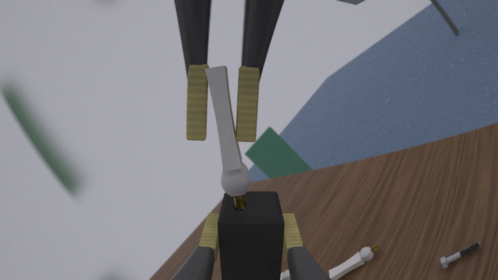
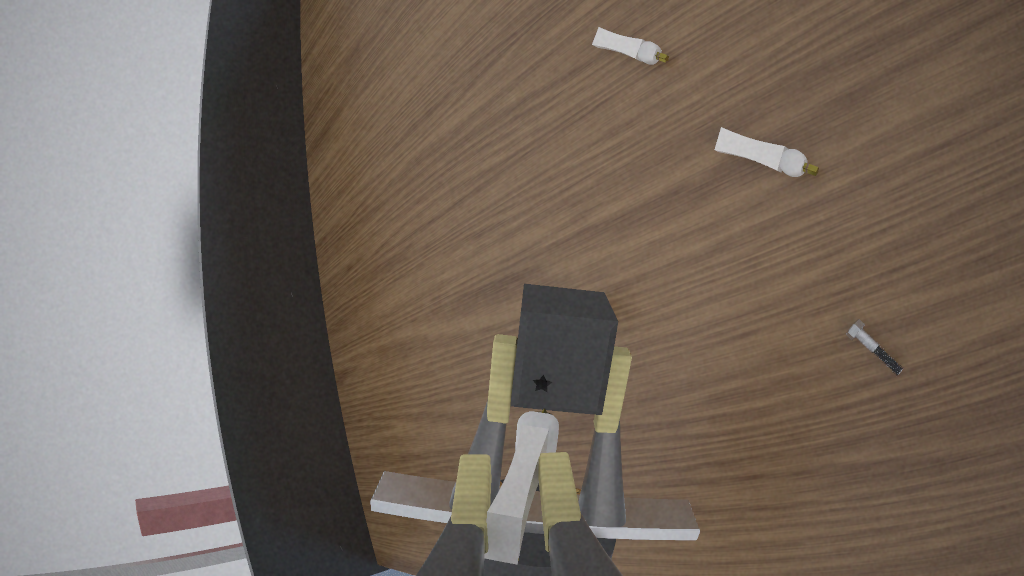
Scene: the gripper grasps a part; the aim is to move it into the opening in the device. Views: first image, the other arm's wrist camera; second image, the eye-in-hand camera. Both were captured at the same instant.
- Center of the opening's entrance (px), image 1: [238, 208]
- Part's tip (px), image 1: [241, 207]
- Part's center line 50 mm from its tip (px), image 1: [221, 95]
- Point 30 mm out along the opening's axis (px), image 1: [237, 148]
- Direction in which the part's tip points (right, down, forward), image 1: [0.15, 0.97, 0.21]
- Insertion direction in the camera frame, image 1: [0.00, 0.98, 0.21]
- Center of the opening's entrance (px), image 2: [542, 384]
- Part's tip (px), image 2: [544, 415]
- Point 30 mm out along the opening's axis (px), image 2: [542, 430]
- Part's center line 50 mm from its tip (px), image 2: [512, 509]
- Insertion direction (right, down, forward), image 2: [0.04, -0.22, 0.97]
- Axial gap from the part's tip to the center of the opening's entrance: 4.9 mm
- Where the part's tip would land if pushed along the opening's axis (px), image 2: [544, 408]
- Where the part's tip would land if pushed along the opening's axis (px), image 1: [241, 216]
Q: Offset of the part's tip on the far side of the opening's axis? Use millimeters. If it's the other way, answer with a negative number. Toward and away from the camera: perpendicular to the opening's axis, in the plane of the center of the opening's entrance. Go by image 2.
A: +8.6
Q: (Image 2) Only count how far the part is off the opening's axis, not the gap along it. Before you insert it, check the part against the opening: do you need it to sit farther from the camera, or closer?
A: Closer
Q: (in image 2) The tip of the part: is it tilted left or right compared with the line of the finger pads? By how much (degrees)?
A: Right, 12 degrees
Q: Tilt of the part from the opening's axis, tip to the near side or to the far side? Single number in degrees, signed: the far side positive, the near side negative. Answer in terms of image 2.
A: +1
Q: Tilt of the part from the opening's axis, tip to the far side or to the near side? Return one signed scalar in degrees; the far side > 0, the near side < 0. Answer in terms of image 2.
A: +1
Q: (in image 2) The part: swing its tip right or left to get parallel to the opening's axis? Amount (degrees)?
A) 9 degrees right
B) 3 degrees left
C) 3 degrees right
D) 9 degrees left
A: D
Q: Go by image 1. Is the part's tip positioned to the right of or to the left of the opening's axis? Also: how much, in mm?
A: Right, 1.2 mm
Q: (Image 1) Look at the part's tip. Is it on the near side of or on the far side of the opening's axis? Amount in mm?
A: Near side, 8.5 mm
